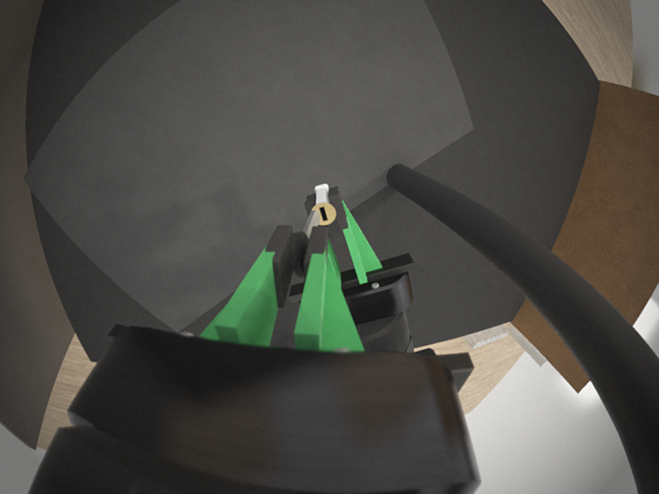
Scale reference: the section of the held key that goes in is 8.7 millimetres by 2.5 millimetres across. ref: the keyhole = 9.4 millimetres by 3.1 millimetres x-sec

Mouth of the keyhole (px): (323, 214)
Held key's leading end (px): (317, 214)
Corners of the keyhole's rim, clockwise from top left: (318, 207), (324, 206), (328, 220), (323, 221)
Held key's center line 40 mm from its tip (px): (300, 257)
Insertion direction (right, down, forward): [-0.03, -0.52, 0.85]
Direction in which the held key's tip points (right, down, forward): [0.13, -0.56, 0.82]
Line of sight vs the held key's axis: 30°
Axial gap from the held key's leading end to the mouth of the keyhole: 8.8 mm
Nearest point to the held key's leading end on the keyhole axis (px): (323, 220)
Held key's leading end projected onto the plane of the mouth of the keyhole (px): (317, 208)
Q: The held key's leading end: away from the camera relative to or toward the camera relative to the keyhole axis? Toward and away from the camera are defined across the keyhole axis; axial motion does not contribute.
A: Toward
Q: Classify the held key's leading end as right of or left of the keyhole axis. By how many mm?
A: Left, 3.7 mm
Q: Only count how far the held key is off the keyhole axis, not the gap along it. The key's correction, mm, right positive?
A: 3.7 mm
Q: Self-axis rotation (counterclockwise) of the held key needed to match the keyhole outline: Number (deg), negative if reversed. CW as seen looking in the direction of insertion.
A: -4
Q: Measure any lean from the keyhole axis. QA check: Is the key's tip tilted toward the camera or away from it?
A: The tip is tilted 4° toward the camera.
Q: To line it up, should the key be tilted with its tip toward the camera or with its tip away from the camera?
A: Tilt it 4° with its tip away from the camera.
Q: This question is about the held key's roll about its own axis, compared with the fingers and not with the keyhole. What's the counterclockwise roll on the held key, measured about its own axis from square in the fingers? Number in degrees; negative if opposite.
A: +19
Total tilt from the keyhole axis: 9°
